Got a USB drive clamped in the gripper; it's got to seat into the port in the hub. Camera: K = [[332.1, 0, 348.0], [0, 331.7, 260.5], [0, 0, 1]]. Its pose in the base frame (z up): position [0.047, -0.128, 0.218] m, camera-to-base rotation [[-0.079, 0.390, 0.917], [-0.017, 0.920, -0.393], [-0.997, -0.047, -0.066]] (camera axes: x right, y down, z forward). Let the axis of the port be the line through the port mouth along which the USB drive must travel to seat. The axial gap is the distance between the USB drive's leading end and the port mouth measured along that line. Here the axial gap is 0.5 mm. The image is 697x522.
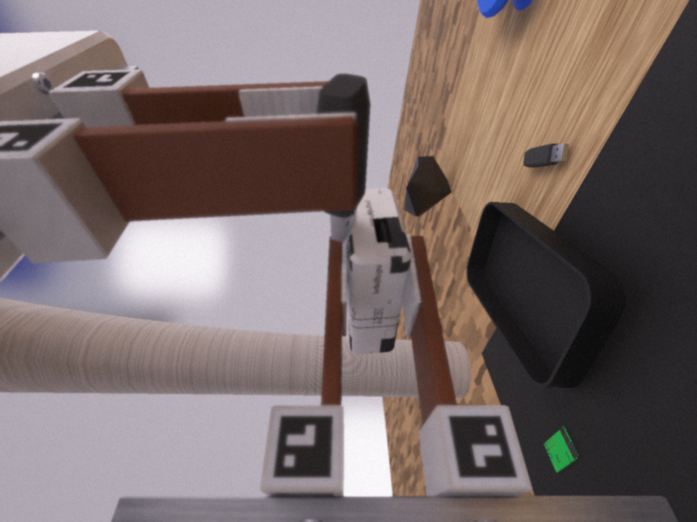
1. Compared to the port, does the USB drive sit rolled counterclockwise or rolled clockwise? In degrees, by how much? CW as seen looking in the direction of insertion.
clockwise, 26°
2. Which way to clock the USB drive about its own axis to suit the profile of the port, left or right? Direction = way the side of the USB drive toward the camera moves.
right
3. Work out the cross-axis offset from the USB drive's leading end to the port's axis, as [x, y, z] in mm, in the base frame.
[-1.0, -0.4, -12.6]
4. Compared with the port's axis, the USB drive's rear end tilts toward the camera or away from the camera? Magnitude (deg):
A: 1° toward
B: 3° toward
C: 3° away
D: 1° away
B
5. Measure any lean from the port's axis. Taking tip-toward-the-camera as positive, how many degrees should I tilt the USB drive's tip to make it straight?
3 degrees
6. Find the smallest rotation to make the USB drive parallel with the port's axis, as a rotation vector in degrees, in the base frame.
[0, 1, 3]
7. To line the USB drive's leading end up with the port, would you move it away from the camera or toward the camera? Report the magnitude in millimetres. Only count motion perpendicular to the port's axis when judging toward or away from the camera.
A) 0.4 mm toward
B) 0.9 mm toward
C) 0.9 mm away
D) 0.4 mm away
C
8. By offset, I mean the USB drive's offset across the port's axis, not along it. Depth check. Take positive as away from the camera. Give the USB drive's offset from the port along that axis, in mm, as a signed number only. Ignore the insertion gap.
-0.9
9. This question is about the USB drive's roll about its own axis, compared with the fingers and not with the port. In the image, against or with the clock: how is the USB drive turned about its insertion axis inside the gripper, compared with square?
with the clock
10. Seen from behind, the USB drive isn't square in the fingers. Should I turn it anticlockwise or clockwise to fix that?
anticlockwise
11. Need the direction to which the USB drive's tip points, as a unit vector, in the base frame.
[0.95, 0.30, -0.07]
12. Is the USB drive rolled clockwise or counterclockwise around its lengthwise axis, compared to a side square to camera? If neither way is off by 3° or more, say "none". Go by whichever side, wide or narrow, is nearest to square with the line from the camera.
clockwise
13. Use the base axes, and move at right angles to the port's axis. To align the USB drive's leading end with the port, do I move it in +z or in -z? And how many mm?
-z, 12.6 mm
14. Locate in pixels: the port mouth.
[382, 229]
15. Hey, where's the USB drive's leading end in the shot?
[344, 229]
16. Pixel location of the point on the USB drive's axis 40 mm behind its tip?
[343, 110]
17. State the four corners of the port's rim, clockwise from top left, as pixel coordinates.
[372, 218], [386, 217], [392, 242], [377, 243]
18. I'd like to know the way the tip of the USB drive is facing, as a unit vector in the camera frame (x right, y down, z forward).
[-0.01, 0.65, 0.76]
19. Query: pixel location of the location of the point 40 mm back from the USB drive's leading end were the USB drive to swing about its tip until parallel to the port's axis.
[341, 106]
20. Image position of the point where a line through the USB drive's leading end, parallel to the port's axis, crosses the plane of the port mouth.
[344, 230]
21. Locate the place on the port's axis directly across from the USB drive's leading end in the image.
[382, 228]
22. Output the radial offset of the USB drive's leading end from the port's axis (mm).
12.6 mm
